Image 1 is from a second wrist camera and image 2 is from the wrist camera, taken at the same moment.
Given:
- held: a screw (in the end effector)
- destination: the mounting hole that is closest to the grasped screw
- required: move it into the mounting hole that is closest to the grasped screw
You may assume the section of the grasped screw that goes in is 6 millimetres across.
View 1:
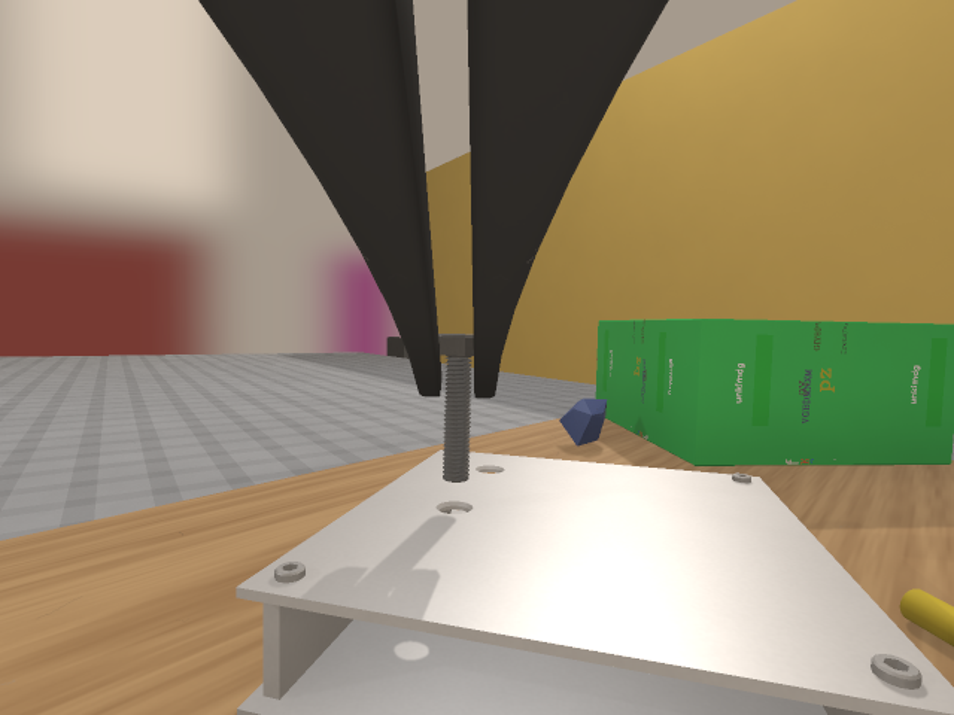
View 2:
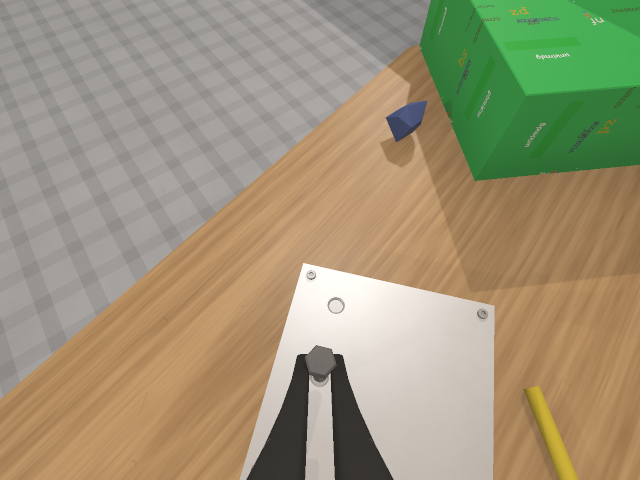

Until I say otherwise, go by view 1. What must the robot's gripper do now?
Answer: It's lined up and straight, so slide it straight in.
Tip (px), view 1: (455,478)
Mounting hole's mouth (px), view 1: (454,507)
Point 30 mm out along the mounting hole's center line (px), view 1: (457,371)
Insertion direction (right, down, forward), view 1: [-0.02, 1.00, 0.06]
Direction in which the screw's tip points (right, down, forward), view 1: [-0.03, 1.00, 0.06]
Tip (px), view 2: (320,374)
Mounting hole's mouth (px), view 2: (319,377)
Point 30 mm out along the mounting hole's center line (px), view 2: (319,364)
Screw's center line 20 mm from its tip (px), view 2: (320,366)
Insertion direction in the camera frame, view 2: [0.00, 0.48, 0.88]
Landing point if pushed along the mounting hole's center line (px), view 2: (320,377)
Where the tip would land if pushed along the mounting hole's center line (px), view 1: (455,507)
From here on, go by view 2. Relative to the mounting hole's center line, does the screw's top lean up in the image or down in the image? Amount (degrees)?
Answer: 0°
